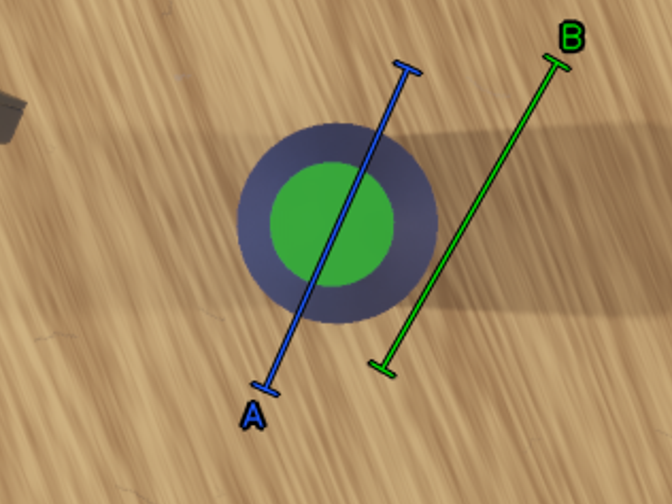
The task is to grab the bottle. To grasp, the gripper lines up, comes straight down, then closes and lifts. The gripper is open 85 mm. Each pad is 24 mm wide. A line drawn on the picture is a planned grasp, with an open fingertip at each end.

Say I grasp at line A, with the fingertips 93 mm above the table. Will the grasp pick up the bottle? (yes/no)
yes
